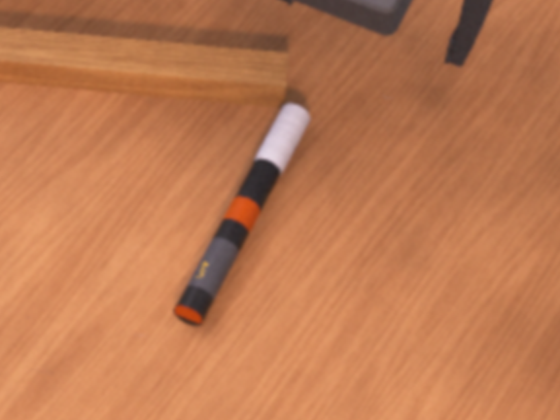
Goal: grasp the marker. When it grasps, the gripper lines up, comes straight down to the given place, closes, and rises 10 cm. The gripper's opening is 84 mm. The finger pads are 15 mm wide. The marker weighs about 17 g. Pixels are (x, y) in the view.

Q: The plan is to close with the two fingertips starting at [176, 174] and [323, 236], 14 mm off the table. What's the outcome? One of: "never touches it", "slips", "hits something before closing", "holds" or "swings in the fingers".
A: slips
